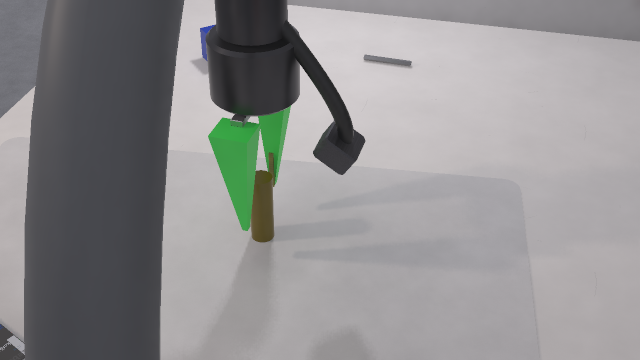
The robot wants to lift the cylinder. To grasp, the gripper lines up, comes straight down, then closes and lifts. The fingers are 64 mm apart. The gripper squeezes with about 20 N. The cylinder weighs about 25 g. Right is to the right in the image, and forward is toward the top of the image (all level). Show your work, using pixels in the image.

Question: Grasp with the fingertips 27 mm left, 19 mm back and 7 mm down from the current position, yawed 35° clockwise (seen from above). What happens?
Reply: Open fingertips: [201, 237] and [258, 210]
Their height above the table: 29 mm
Way in: a finger hits the cylinder at [257, 175].
Answer: A finger hits the cylinder on the way in.
